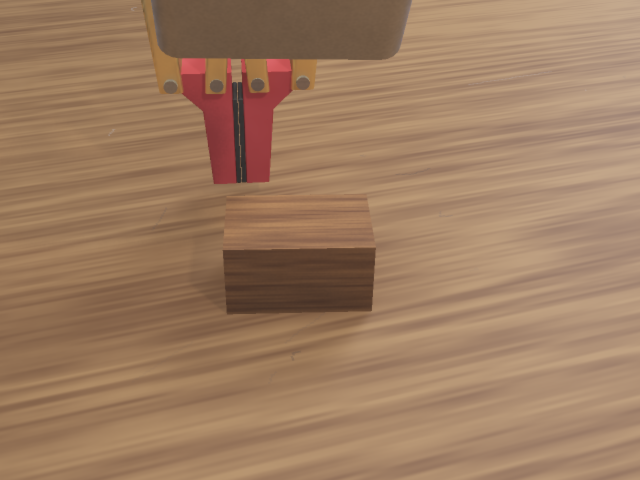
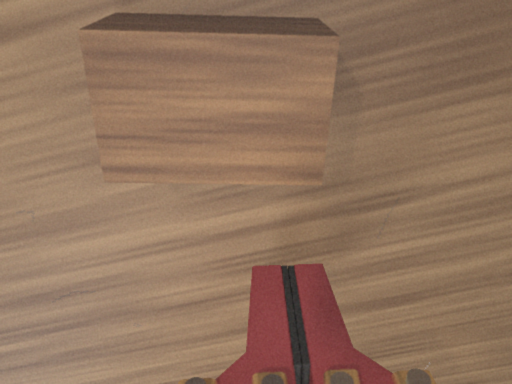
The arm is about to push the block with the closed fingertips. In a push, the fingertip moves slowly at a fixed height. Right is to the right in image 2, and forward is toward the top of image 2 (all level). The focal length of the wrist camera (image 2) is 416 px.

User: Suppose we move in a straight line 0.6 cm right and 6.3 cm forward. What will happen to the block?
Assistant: It slides, and turns counterclockwise by about 50° (seen from above).

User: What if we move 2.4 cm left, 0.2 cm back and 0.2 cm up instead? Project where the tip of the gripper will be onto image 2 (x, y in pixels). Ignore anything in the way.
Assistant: (202, 294)
